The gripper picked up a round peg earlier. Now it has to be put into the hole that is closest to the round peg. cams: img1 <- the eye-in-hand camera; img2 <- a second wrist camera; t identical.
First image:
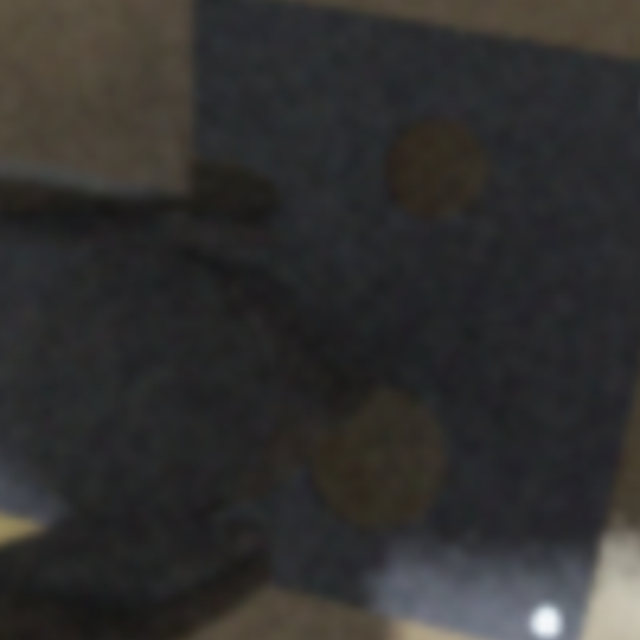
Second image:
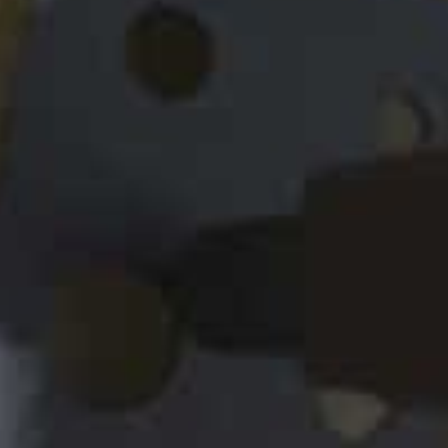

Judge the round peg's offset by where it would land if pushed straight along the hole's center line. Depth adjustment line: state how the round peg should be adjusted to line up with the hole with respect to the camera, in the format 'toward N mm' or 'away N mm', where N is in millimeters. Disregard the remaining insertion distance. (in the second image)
toward 13.6 mm
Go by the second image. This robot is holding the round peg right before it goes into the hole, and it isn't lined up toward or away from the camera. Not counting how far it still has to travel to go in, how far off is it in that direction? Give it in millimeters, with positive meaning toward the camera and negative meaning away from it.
-13.6 mm
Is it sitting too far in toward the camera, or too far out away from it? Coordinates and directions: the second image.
Too far out away from it
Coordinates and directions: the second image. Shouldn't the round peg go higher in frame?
No
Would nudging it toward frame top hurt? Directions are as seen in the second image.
Yes
